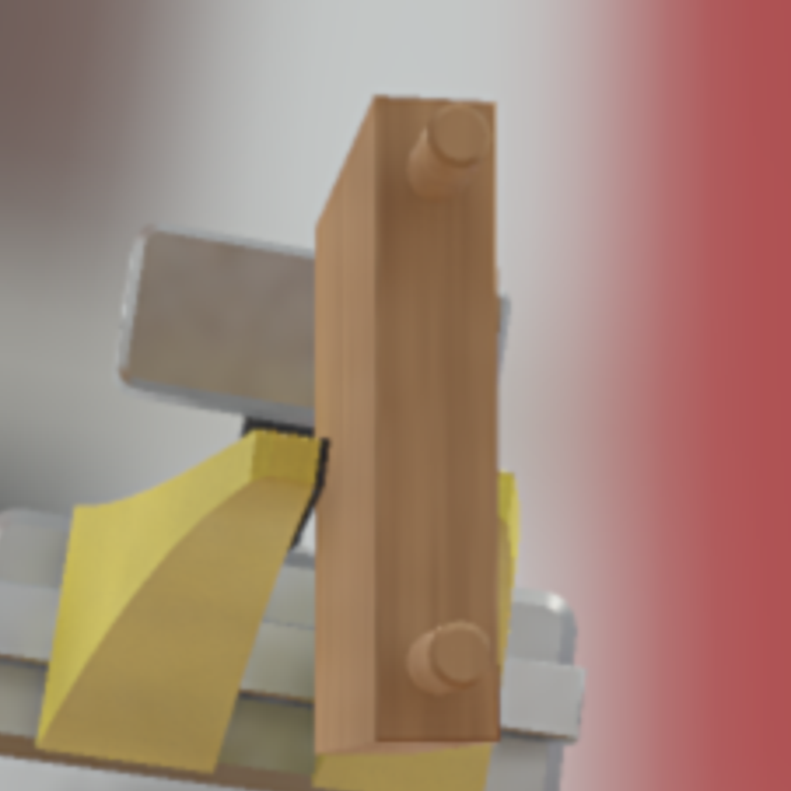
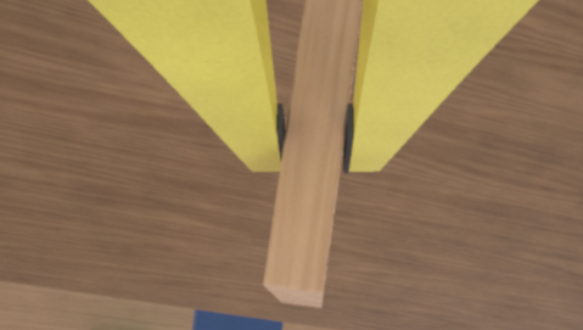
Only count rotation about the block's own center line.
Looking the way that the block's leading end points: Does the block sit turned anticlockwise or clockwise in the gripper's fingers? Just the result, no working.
Clockwise
